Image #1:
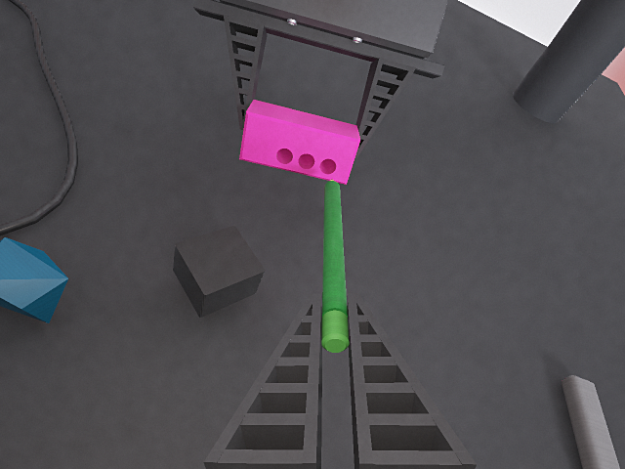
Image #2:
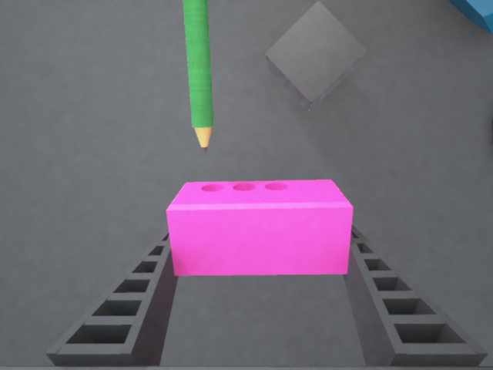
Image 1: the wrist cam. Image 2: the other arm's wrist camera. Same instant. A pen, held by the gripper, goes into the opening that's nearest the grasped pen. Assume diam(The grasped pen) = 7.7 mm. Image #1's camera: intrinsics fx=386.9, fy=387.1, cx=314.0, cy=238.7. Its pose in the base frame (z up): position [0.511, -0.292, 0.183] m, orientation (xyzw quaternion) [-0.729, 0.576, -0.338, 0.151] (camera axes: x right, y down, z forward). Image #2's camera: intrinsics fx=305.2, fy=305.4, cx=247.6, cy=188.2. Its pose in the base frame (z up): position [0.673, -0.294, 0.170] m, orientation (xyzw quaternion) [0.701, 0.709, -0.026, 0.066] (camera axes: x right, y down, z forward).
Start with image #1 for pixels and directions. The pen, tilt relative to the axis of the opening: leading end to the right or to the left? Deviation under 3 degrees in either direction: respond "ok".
ok
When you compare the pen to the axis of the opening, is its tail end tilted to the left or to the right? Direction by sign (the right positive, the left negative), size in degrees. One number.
-1
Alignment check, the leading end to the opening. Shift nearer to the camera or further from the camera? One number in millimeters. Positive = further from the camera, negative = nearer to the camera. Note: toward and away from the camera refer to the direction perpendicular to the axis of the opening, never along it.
-1.8
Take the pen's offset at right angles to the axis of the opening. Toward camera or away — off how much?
1.8 mm away from the camera.
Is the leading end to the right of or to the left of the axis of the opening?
right
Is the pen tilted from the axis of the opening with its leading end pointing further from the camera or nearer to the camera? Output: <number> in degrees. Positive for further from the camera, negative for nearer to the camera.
0
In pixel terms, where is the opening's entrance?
(328, 166)
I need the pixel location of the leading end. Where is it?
(331, 179)
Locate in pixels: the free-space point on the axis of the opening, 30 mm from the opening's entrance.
(328, 191)
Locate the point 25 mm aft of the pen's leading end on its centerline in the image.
(332, 202)
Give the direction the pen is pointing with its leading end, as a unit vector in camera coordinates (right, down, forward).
[0.03, -0.55, 0.84]
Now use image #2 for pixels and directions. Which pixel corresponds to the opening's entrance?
(212, 187)
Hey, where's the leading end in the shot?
(204, 153)
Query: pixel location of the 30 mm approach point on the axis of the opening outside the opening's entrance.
(206, 105)
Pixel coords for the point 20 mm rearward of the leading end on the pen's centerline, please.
(201, 96)
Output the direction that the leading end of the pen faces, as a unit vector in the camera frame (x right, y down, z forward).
[0.02, 0.95, 0.32]
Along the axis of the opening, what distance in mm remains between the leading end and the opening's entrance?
13.1 mm
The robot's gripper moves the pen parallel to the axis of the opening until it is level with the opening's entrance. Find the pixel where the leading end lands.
(207, 186)
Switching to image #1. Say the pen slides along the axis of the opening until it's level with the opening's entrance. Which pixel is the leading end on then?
(331, 169)
